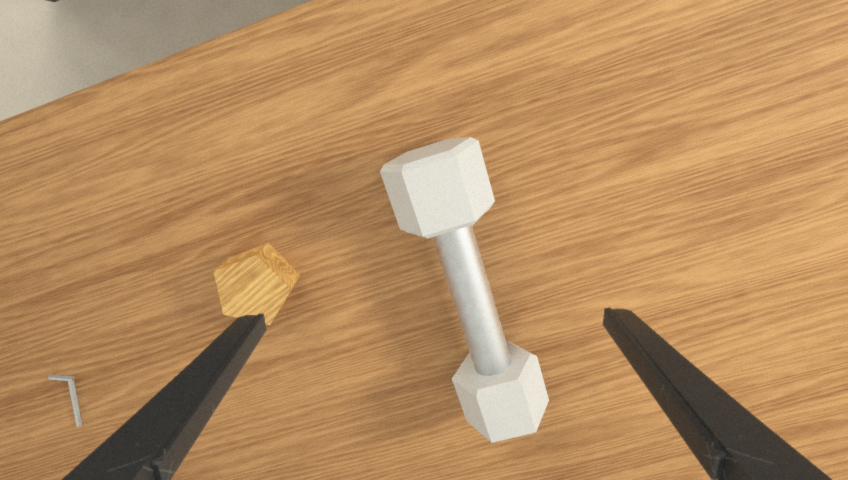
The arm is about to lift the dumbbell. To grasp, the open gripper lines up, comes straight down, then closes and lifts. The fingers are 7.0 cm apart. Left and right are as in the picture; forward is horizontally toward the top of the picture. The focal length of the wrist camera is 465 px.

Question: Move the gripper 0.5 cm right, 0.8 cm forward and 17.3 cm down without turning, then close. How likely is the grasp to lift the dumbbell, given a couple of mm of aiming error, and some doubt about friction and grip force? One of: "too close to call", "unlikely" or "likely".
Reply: unlikely

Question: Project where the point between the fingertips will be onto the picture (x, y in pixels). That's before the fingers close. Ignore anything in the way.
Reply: (440, 152)

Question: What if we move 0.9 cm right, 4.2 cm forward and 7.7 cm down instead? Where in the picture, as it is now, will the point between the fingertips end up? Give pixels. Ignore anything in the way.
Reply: (458, 92)

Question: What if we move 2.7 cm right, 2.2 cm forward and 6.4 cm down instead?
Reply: (516, 159)
